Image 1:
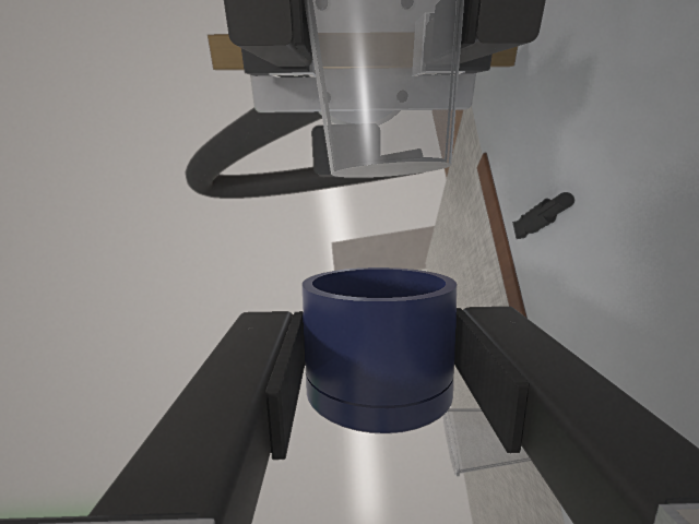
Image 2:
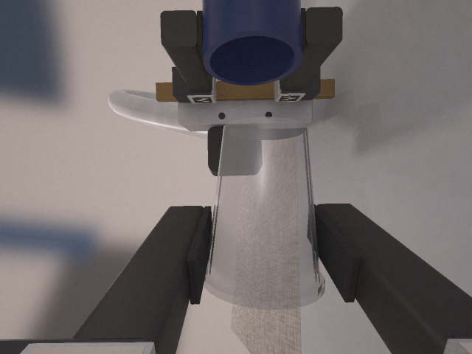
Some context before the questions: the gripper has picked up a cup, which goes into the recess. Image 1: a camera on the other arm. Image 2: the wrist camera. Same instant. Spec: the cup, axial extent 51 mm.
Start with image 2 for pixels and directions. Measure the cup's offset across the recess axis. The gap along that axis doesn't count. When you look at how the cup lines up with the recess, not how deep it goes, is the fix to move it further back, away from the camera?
Yes
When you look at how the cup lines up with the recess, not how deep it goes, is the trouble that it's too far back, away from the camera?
No
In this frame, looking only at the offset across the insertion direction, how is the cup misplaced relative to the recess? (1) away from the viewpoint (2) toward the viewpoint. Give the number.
2
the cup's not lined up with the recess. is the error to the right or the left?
to the right
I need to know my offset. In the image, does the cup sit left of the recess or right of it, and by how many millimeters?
Right of it, 4.1 mm
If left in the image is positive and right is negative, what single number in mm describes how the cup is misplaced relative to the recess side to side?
-4.1 mm
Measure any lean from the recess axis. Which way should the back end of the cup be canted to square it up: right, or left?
It should be canted right.
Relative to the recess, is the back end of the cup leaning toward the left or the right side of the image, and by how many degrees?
Toward the left side, 2 degrees
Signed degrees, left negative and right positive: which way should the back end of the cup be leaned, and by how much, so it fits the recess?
+2°
